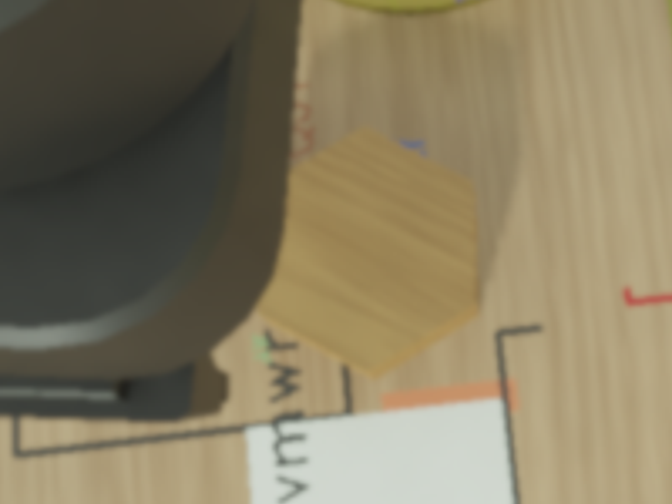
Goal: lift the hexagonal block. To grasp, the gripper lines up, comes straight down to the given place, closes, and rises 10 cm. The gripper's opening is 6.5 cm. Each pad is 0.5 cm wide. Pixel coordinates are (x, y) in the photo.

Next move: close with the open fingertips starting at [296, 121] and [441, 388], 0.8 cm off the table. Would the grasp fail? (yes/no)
no
